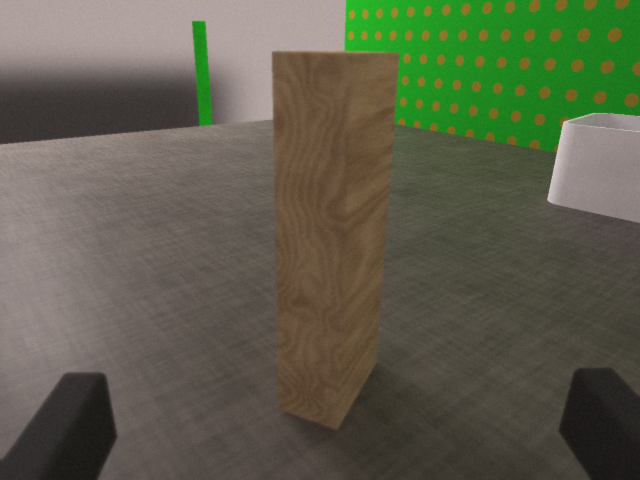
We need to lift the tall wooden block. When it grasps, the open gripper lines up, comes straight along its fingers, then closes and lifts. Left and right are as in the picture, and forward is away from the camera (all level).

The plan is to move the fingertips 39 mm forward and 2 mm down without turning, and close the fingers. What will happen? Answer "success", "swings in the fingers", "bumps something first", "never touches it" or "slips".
slips

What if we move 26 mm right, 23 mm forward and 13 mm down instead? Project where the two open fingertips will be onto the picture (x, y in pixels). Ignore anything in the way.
(244, 388) and (606, 384)

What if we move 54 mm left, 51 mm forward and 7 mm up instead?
(3, 273) and (329, 273)
